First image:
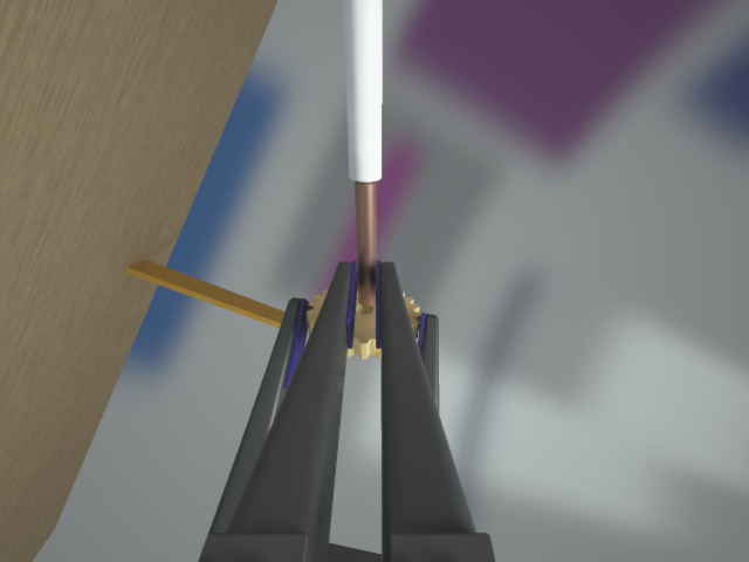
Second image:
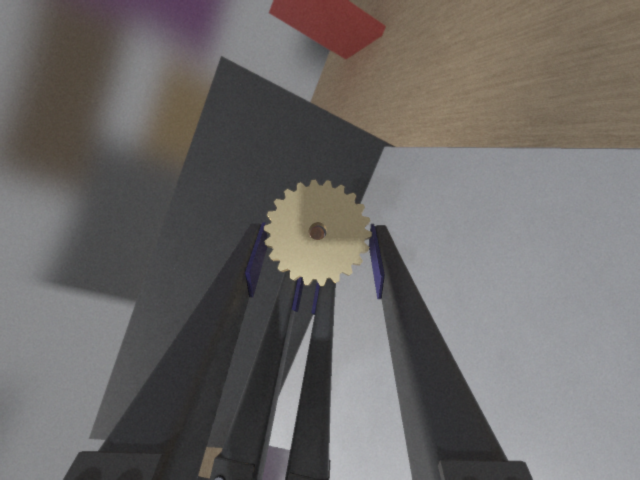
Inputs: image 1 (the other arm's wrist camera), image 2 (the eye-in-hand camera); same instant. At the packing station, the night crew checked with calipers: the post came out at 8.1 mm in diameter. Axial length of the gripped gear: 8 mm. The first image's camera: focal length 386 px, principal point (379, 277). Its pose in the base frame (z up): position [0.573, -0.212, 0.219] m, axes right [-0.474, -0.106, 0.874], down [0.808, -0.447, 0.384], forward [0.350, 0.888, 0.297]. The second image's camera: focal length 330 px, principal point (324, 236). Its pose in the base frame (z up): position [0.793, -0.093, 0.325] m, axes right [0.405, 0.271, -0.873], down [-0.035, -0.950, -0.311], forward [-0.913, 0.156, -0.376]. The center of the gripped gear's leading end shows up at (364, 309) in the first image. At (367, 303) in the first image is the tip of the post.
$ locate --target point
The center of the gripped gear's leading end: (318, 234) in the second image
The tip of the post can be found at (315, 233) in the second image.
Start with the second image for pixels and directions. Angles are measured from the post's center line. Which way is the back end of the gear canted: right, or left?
It's canted right.

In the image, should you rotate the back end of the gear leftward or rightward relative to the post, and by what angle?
Leftward, 3°

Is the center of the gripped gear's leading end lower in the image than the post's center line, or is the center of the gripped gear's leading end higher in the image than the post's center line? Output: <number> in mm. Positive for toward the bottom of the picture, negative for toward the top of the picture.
0.6

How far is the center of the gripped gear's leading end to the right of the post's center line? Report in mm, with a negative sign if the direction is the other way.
1.4

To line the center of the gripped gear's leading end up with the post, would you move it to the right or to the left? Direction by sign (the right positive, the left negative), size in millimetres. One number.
-1.4

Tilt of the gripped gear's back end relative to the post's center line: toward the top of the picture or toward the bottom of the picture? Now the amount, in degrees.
0 degrees

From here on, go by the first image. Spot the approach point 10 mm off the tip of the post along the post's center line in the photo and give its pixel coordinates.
(367, 323)

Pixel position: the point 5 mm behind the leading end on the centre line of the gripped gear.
(363, 318)

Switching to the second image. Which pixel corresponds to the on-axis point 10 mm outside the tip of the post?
(313, 229)

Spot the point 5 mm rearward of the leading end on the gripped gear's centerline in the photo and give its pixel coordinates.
(317, 232)

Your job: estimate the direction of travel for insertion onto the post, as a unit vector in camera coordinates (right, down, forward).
[0.06, 0.18, 0.98]

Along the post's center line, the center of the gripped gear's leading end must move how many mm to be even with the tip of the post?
2.4 mm

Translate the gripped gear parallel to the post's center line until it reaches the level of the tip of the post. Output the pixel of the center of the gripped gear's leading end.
(318, 235)

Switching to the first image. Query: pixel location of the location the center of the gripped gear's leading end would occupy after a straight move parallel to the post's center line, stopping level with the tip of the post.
(364, 304)
